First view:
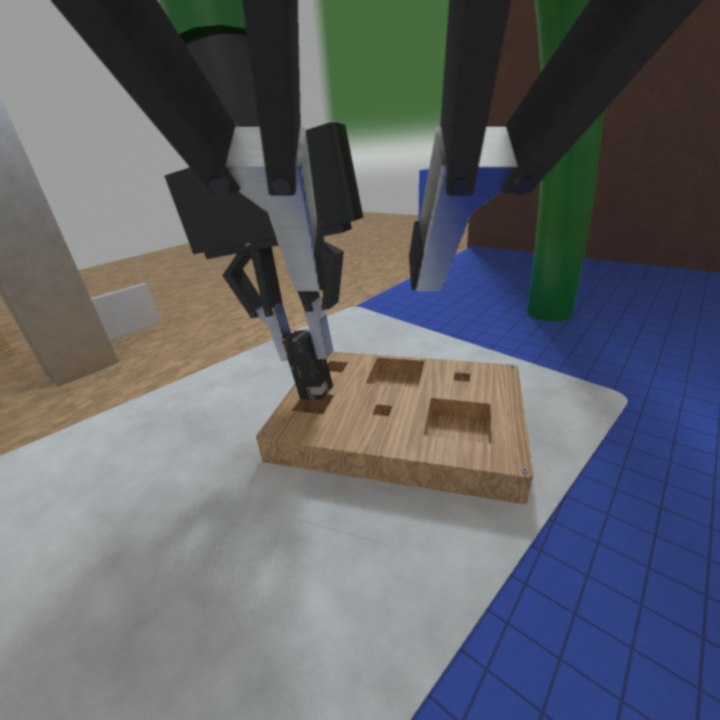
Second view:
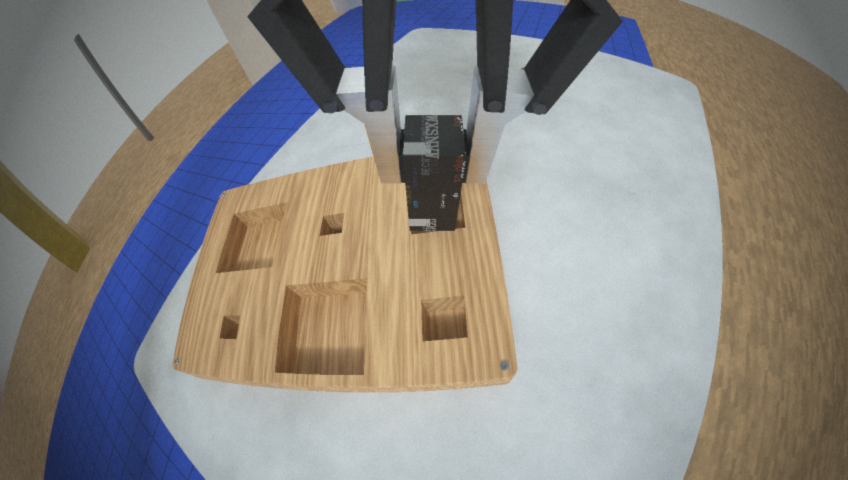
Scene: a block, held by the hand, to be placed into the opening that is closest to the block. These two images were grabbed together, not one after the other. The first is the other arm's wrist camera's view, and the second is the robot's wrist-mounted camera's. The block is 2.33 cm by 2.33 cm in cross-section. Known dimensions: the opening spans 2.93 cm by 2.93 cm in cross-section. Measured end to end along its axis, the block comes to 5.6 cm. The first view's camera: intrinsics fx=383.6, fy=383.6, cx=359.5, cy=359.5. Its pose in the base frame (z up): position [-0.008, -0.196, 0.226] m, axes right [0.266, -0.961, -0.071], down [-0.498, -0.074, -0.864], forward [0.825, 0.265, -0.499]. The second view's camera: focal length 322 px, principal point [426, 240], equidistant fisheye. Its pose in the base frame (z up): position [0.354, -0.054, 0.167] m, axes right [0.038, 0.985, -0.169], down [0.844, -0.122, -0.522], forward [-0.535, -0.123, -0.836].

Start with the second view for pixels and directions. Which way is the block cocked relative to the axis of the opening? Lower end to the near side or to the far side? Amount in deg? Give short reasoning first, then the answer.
If it were straight, the block would be seen about 38° from end-on
It's seen about 33° from end-on
Its upper end leans 38 - 33 = 5° to the near side, so its lower end points to the far side
Answer: Far side, 5°
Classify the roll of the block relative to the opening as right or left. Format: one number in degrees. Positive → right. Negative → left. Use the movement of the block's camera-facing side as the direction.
-3
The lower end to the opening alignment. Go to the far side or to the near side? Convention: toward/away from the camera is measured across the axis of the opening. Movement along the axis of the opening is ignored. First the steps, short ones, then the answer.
The second view: lower end at [432, 211], opening at [436, 209]
The first view: lower end at [317, 392], opening at [313, 402]
Let g be the gap along the axis, d the offset away from the second view's camera, and s the offset to the right in the second view
s ≈ -2.6 mm
In the second view it looks -0.8 mm out along the axis: 0.62 g + 0.79 d + 0.01 s = -0.8
In the first view it looks 7.9 mm out along the axis: 0.82 g - 0.55 d + 0.18 s = 7.9
Solving: g = 6.3 mm, d = -5.9 mm
Answer: Far side
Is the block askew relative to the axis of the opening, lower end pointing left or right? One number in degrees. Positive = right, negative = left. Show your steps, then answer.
Lower end at [432, 211]
50 mm back along its center line: [433, 144]
If it were straight, that would be at [413, 140]
The difference has a component of 18.7 px right
At about 2.46 px/mm, that's 18.7 / 2.46 = 7.6 mm
Its upper end leans asin(7.6 / 50) = 9° that way, so its lower end points left
Answer: -9
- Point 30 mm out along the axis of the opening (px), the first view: [309, 374]
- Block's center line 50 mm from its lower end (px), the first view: [302, 341]
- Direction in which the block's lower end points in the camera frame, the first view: [0.21, 0.90, 0.38]
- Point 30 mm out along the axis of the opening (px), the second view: [427, 172]
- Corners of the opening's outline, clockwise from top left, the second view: [410, 193], [460, 186], [465, 227], [410, 234]
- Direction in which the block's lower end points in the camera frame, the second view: [0.00, 0.46, 0.89]
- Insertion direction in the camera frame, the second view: [0.17, 0.52, 0.84]
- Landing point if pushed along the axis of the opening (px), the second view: [433, 218]
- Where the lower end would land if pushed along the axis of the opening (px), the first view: [318, 398]
